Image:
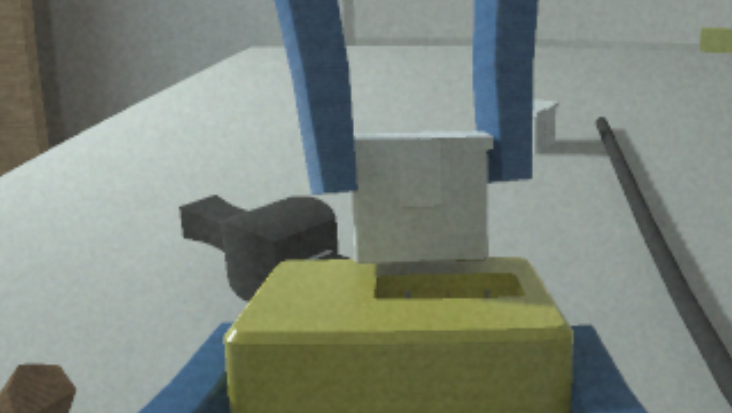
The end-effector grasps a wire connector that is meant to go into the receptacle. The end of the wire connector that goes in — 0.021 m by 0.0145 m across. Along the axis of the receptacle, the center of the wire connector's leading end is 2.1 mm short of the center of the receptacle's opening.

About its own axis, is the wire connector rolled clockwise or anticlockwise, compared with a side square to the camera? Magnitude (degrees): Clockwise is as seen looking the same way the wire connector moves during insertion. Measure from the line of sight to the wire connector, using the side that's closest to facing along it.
Anticlockwise, 1.1°
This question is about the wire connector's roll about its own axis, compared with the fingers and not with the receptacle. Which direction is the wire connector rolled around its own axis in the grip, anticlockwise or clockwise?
Clockwise
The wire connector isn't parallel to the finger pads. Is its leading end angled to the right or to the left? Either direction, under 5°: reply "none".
none
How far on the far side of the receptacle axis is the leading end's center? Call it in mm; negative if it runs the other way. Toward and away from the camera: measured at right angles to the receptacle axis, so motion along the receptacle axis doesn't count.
13.7
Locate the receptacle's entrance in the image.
(448, 285)
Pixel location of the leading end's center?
(420, 253)
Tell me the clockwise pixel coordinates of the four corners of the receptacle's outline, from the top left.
(377, 275), (514, 272), (526, 296), (372, 299)
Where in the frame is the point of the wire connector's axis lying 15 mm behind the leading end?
(418, 161)
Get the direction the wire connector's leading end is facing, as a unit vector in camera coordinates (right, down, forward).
[0.02, 0.99, 0.13]
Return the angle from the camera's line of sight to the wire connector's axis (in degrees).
78.5°
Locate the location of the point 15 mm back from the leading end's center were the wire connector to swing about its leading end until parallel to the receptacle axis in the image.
(419, 161)
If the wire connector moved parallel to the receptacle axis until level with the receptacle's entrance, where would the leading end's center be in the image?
(420, 265)
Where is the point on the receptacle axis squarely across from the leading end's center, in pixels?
(447, 272)
